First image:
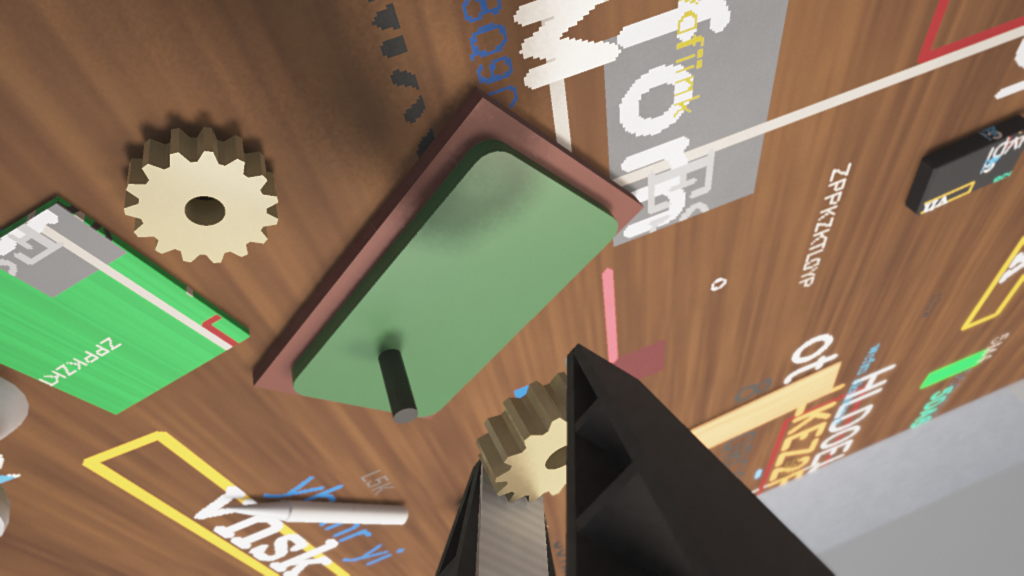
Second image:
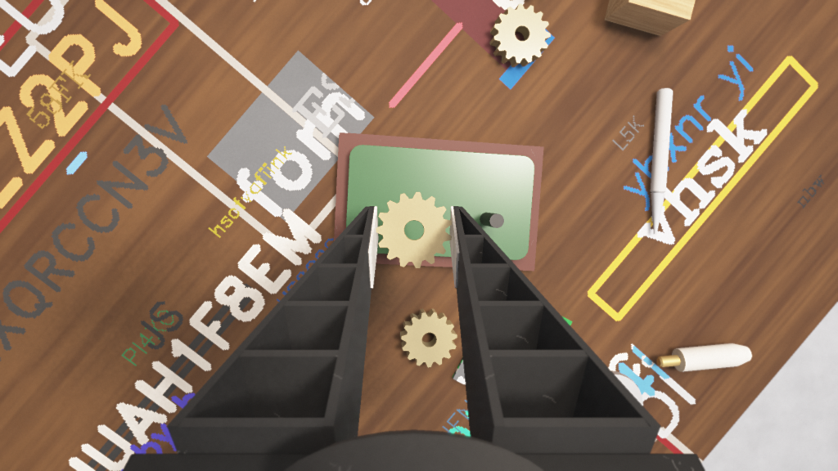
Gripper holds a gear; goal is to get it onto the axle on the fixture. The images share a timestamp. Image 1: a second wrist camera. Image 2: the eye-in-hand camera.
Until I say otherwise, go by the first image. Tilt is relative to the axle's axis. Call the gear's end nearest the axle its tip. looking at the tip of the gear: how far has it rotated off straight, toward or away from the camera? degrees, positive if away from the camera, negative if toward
+1.5°
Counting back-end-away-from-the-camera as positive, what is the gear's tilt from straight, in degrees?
-1.5 degrees
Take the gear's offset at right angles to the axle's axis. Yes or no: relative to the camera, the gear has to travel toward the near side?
No
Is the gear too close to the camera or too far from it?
Too close
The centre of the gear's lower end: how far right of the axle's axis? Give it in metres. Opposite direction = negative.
0.0276
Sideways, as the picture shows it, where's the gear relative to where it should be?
Too far right
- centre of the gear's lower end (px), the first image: [541, 420]
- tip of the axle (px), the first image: [405, 416]
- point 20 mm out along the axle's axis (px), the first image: [425, 486]
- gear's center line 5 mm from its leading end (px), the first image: [553, 441]
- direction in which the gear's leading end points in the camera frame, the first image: [-0.43, -0.63, 0.65]
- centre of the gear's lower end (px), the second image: [414, 230]
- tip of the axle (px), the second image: [497, 220]
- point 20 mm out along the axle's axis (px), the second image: [509, 223]
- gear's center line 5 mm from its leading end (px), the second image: [414, 230]
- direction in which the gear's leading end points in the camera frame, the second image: [0.00, -0.02, 1.00]
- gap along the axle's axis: 0.0304 m
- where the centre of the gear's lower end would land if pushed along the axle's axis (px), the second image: [407, 225]
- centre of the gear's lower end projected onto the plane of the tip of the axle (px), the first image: [491, 310]
